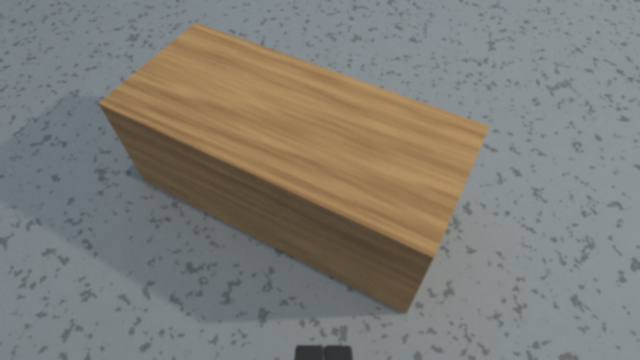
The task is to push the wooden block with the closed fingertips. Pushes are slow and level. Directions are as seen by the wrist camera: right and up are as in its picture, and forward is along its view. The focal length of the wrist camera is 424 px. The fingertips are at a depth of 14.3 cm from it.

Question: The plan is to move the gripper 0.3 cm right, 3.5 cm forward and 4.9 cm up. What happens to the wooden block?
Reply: It slides, and turns counterclockwise by about 15° (seen from above).

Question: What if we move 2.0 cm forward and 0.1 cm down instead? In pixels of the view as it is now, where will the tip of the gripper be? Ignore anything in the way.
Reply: [323, 338]
